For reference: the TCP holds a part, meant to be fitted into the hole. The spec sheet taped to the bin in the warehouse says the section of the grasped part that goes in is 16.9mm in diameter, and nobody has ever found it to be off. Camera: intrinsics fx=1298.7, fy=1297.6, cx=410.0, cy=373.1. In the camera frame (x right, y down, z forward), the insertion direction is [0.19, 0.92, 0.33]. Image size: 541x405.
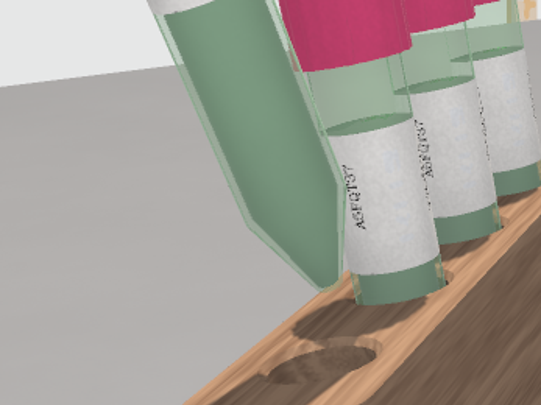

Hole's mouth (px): (320, 359)
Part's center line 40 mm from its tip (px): (234, 57)
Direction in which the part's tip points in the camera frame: [0.32, 0.81, 0.50]
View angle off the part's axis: 65°
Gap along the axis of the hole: 10.3 mm
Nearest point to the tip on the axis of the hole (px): (306, 299)
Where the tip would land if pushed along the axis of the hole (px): (342, 344)
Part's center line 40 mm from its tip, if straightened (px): (274, 36)

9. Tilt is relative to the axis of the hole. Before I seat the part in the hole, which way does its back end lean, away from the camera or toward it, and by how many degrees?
Toward the camera, by 10 degrees.

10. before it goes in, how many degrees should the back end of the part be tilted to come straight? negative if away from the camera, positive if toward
-10°

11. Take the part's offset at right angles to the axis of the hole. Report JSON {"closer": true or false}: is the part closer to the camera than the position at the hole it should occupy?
{"closer": false}
